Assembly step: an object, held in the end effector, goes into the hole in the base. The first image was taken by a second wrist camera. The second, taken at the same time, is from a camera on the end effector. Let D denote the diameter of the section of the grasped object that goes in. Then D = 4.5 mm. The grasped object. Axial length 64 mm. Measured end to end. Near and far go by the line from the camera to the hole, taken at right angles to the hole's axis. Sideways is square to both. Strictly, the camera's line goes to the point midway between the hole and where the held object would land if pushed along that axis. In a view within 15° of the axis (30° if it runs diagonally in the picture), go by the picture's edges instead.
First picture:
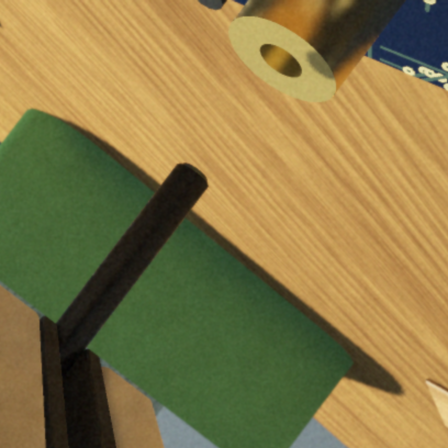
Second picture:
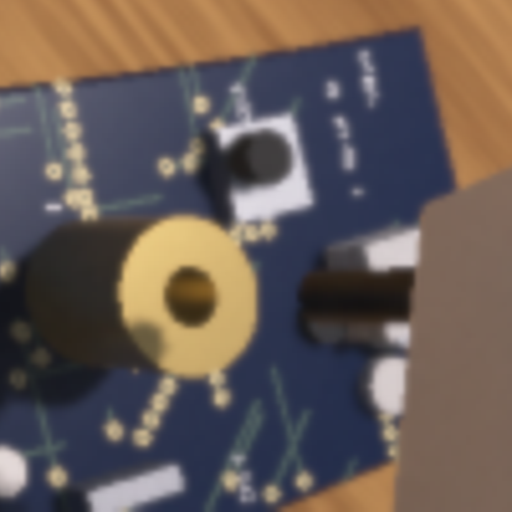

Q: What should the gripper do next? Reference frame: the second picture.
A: It's lined up and straight, so guide it straight in.
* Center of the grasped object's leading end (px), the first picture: (195, 171)
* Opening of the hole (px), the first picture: (280, 60)
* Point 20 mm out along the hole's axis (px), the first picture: (176, 197)
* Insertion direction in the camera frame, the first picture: [0.61, -0.79, 0.01]
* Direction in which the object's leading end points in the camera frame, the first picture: [0.61, -0.80, 0.01]
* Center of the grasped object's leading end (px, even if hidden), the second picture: (314, 296)
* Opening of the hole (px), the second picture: (191, 296)
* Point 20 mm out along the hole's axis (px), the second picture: (346, 299)
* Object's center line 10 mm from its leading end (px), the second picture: (403, 295)
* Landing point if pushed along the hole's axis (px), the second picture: (191, 294)
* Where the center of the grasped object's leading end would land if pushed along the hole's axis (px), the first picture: (279, 61)
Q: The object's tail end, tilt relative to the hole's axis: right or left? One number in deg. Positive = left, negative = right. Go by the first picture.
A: 0
